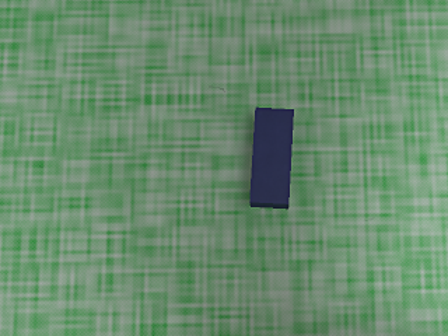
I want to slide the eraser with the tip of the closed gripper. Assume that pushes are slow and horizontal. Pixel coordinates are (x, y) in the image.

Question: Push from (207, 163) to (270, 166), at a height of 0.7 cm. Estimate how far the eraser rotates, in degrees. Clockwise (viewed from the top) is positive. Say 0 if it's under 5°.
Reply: -21
